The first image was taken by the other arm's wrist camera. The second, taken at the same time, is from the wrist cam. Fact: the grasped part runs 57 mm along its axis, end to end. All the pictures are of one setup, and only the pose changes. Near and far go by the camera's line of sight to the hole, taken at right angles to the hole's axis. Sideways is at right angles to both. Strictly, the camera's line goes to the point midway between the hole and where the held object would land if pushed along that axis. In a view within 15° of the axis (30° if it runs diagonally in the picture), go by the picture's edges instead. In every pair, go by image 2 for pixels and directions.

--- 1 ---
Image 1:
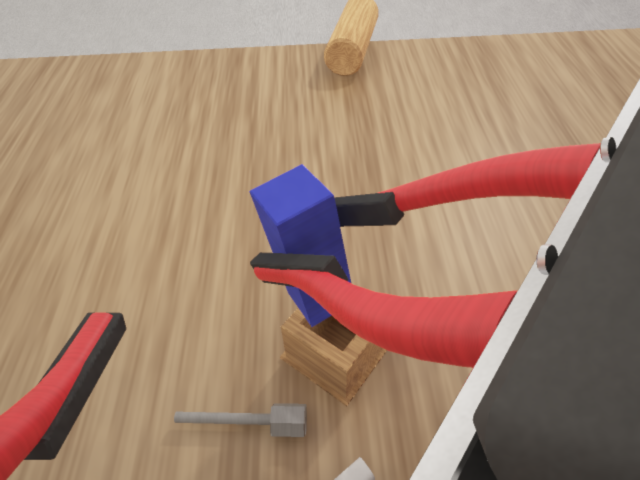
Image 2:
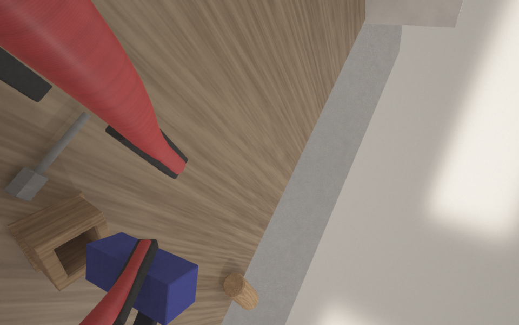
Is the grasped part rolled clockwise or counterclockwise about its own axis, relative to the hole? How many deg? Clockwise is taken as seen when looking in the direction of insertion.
22 deg clockwise
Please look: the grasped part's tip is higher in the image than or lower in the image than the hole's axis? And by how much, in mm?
5.9 mm higher
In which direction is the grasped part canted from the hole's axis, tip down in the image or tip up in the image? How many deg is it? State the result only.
8 deg down
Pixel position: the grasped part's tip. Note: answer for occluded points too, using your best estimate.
(103, 254)
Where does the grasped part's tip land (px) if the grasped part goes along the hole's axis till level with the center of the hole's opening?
(88, 241)

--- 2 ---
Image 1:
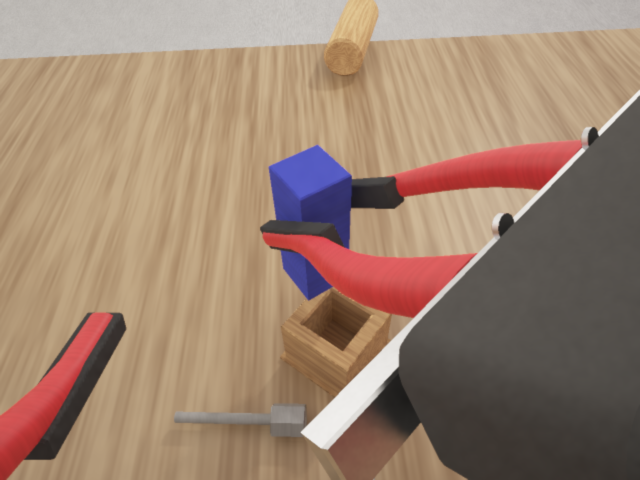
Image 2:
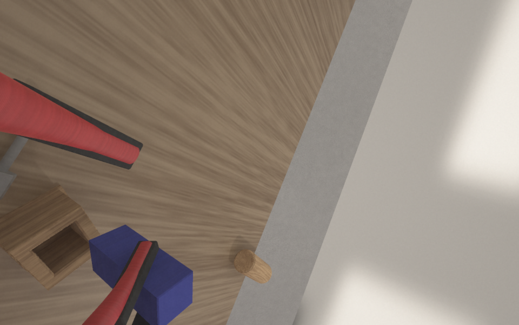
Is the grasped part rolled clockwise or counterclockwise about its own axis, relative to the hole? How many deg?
19 deg clockwise
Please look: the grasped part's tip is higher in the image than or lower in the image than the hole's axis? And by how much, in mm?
14.0 mm higher
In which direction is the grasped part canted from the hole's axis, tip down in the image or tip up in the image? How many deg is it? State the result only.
0 deg
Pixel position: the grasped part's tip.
(109, 246)
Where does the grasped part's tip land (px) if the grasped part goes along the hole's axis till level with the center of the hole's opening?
(95, 235)

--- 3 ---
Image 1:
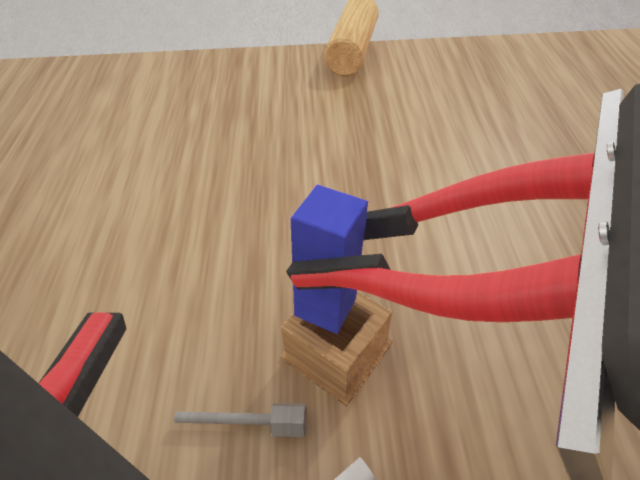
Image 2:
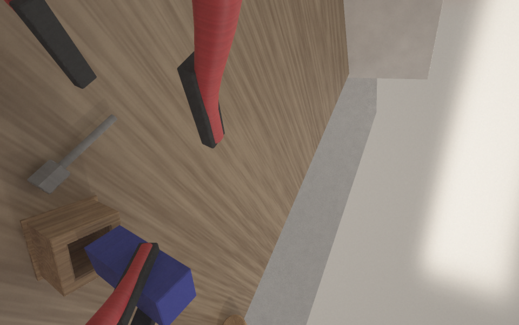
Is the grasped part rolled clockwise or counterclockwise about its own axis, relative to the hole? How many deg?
11 deg counterclockwise
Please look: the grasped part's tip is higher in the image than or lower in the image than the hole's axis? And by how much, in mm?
5.0 mm higher
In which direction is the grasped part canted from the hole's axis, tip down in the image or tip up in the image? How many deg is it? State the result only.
2 deg up
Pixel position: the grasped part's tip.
(107, 248)
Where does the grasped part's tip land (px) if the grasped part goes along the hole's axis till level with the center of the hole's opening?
(104, 246)

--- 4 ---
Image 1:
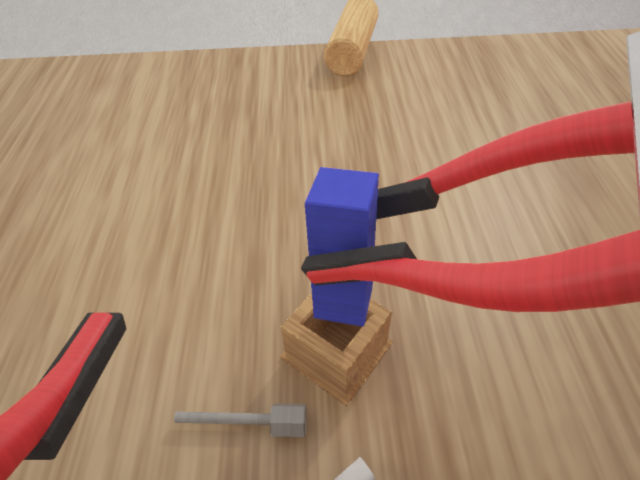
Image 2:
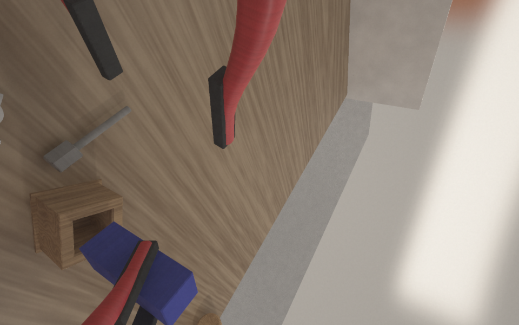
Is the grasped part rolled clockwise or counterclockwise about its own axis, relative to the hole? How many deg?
23 deg counterclockwise
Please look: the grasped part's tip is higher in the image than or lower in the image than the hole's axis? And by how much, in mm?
2.7 mm lower
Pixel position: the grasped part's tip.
(103, 244)
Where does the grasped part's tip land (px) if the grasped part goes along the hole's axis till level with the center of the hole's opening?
(88, 233)
